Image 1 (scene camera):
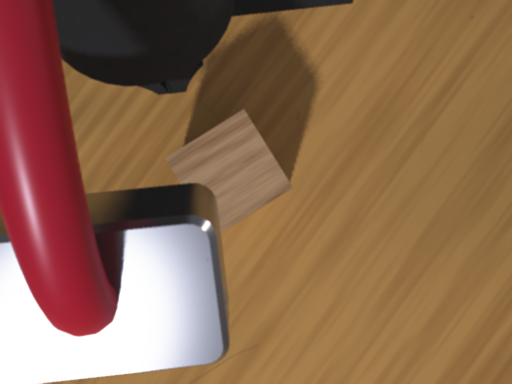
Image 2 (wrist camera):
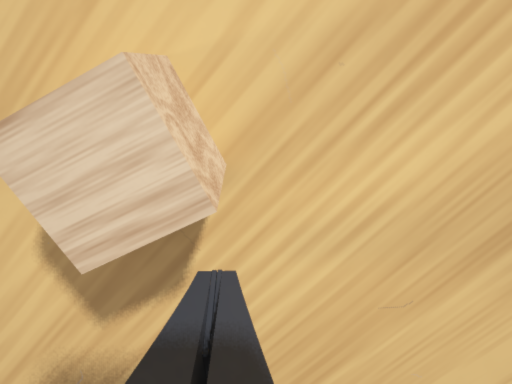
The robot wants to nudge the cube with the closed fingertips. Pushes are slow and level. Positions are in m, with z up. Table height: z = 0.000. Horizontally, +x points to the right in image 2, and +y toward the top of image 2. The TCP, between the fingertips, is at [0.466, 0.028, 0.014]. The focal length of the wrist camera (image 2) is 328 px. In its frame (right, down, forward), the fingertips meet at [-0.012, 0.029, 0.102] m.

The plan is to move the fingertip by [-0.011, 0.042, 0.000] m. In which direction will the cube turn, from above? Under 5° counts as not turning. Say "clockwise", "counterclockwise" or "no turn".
counterclockwise

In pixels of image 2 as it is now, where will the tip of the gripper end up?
[170, 151]

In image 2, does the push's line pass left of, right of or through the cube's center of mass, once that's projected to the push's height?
Right of it

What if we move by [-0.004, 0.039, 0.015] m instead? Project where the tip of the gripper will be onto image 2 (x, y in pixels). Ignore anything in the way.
[186, 183]
